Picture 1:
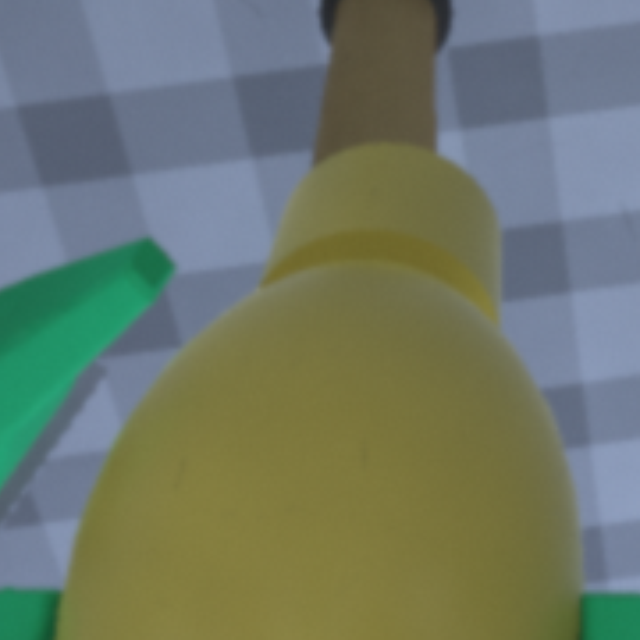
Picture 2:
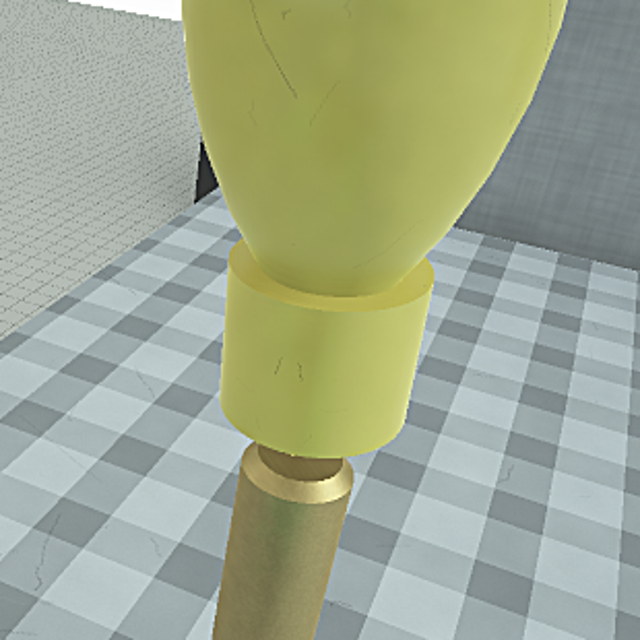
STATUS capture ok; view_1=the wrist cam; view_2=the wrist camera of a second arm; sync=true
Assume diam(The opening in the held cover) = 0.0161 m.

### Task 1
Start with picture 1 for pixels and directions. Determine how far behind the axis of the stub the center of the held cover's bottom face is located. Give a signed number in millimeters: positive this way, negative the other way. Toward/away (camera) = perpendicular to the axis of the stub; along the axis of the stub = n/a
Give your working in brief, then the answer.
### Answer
Picture 1: leading end at x=391, y=243, stub at x=370, y=221
Picture 2: leading end at x=311, y=403, stub at x=300, y=455
Let g be the gap along the axis, d the offset away from picture 1's camera, and s the offset to the right in picture 1
s ≈ 2.5 mm
In picture 1 it looks 2.3 mm out along the axis: 0.49 g + 0.87 d - 0.01 s = 2.3
In picture 2 it looks 7.2 mm out along the axis: 0.82 g - 0.24 d + 0.52 s = 7.2
Solving: g = 6.8 mm, d = -1.2 mm
=> -1.2
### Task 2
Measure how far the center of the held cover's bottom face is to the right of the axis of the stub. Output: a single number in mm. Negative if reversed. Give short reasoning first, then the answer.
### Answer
Leading end at x=391, y=243, stub at x=370, y=221
Gap along the axis ≈ 6.9 mm
Pushed straight on, it lands at x=392, y=213
Its miss has a component of 21.6 px to the right
Scale that way ≈ 8.55 px/mm
Offset = 21.6 / 8.55 = 2.5 mm
=> 2.5
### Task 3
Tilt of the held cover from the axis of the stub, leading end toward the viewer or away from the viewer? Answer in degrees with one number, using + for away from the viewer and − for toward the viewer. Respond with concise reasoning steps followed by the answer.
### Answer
Leading end at x=391, y=243
50 mm back along its center line: x=341, y=531
If it were straight, that would be at x=377, y=550
The difference has a component of 17.5 px toward the viewer
At about 9.44 px/mm, that's 17.5 / 9.44 = 1.9 mm
Its tail end leans asin(1.9 / 50) = 2° that way, so its leading end points away from the viewer
=> 2
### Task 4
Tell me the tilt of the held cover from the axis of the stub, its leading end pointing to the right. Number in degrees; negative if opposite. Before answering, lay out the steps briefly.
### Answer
Leading end at x=391, y=243
50 mm back along its center line: x=341, y=531
If it were straight, that would be at x=377, y=550
The difference has a component of 37.1 px to the left
At about 12.42 px/mm, that's 37.1 / 12.42 = 3.0 mm
Its tail end leans asin(3.0 / 50) = 3° that way, so its leading end points to the right
=> 3
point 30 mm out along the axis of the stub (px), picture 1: x=359, y=369
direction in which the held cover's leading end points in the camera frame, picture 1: [-0.03, -0.43, 0.90]
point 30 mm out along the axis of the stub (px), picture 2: x=342, y=254
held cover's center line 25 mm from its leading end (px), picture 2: x=334, y=232
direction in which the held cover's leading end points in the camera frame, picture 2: [-0.02, 0.83, 0.56]
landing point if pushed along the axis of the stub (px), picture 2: x=302, y=444
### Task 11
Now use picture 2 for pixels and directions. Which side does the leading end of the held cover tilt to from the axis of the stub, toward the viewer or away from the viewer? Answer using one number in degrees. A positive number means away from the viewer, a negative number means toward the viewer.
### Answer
2
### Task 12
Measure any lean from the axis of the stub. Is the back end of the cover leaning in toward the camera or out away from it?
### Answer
toward
